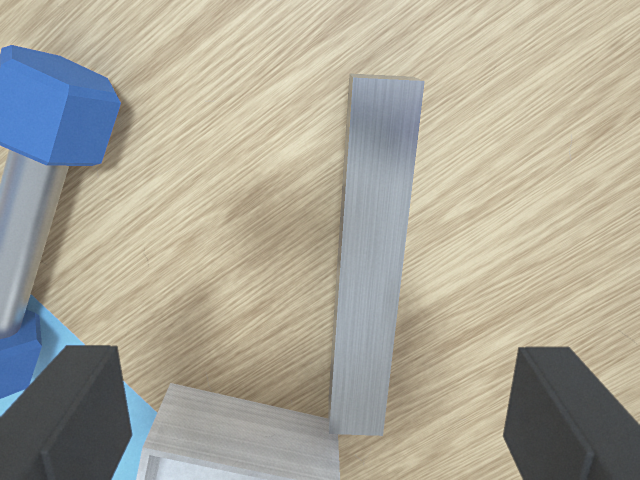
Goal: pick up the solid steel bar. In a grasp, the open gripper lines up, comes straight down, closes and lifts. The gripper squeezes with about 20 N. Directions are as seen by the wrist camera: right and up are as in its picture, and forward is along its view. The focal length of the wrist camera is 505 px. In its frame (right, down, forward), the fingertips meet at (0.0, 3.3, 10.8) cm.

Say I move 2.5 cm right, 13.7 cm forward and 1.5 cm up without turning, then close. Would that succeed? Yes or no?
Yes

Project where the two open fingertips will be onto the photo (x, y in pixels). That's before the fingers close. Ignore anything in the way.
(286, 276) and (455, 276)
